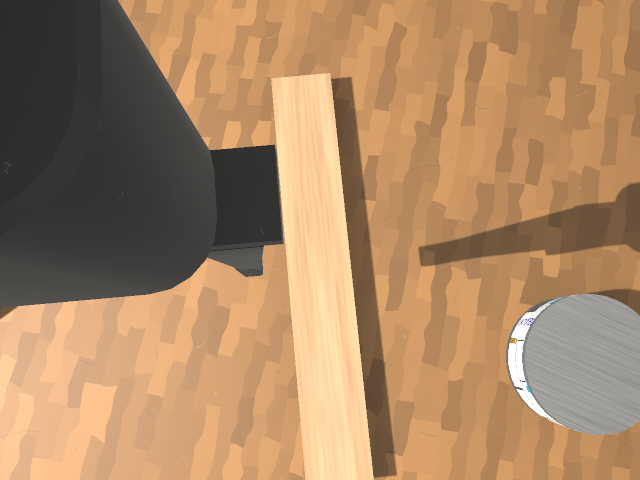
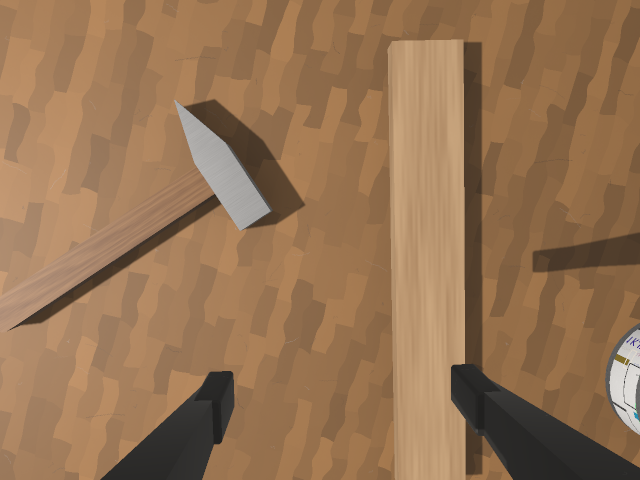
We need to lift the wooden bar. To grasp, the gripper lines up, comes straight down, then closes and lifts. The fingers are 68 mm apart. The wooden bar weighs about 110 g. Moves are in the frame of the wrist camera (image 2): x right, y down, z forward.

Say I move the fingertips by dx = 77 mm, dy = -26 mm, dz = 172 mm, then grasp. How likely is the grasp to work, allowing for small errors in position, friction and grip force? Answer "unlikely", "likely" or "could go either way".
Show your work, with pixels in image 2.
Open fingertips: (396, 271) and (497, 269)
Their height above the table: -8 mm
Way in: a finger hits the wooden bar at (402, 268).
Answer: unlikely

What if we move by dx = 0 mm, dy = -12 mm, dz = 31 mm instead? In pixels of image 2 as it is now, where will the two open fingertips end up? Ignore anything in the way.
(248, 332) and (428, 327)

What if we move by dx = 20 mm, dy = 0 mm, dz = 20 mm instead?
(300, 372) and (491, 366)

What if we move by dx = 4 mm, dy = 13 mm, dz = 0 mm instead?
(246, 429) and (462, 422)

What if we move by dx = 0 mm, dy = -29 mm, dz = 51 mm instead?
(255, 281) and (418, 277)
